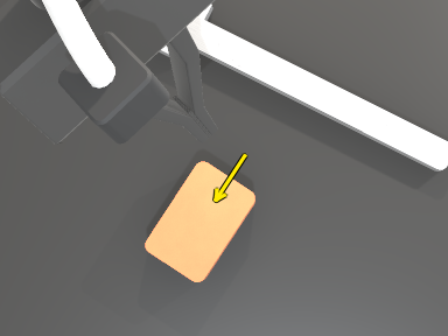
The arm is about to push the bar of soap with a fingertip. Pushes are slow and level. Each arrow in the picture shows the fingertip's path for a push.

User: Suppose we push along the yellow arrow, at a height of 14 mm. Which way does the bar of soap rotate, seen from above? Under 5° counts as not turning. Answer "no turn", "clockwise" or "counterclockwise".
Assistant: no turn
